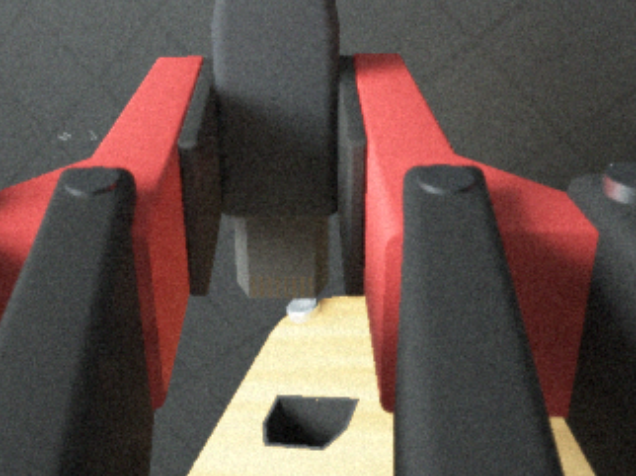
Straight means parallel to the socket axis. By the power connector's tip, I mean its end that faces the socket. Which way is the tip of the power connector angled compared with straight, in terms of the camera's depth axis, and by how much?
Away from the camera, 8°
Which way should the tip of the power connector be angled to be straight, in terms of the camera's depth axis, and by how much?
Toward the camera, 8°
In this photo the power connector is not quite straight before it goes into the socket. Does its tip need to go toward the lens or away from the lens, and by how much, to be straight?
Toward the lens, 8°
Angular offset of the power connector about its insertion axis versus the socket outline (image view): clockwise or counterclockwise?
counterclockwise
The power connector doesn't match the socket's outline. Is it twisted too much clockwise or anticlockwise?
anticlockwise
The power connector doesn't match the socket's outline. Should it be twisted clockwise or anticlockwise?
clockwise
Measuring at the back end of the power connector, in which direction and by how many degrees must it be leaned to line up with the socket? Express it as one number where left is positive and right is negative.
+15°
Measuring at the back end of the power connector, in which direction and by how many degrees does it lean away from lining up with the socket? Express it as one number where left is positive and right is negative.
-15°
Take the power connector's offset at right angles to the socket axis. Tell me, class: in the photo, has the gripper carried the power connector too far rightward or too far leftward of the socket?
It has carried it too far rightward.
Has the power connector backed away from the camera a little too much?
No
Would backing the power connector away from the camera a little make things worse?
No
